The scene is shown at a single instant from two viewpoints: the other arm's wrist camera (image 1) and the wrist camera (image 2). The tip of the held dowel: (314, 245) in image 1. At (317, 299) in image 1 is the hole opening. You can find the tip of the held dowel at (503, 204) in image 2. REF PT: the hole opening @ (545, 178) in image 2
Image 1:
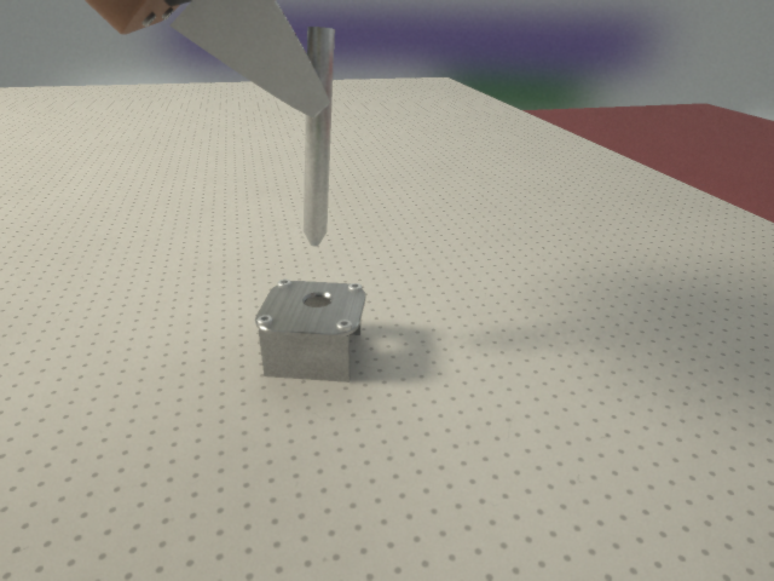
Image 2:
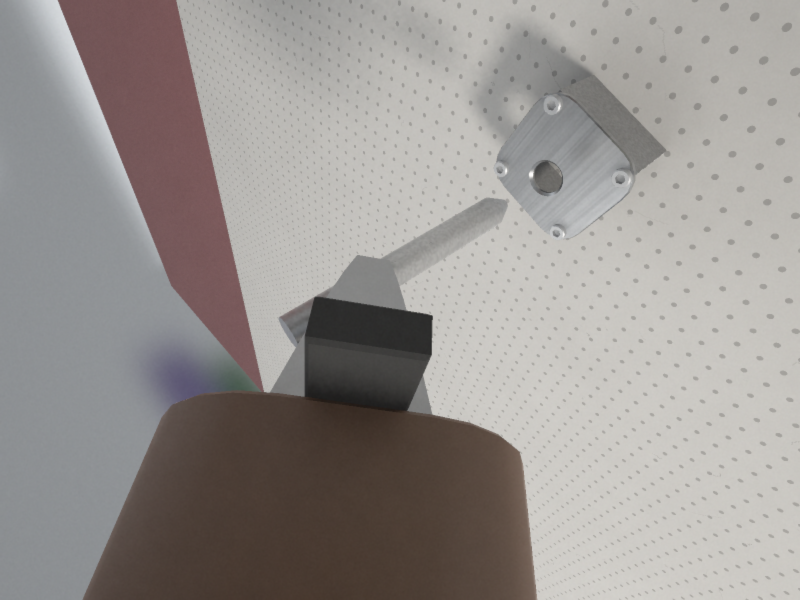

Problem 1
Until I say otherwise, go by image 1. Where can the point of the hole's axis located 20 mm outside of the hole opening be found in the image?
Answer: (315, 258)
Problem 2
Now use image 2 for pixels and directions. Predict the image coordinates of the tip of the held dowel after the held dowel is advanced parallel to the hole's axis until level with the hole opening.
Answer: (545, 178)
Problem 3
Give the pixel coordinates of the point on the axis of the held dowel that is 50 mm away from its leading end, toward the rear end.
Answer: (383, 276)
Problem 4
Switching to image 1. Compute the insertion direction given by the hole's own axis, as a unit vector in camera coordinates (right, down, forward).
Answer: [-0.02, 0.87, 0.50]
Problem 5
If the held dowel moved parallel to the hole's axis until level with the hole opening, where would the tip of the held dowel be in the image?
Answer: (317, 299)
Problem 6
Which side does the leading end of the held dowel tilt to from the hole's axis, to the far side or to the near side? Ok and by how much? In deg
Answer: near side, 8°
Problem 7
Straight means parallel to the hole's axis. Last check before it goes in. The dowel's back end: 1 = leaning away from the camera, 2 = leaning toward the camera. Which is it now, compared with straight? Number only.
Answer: 1
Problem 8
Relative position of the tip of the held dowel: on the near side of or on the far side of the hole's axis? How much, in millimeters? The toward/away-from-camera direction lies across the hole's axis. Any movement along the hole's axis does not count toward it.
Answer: near side, 0.1 mm
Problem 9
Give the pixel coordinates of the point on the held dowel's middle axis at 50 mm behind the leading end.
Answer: (318, 117)
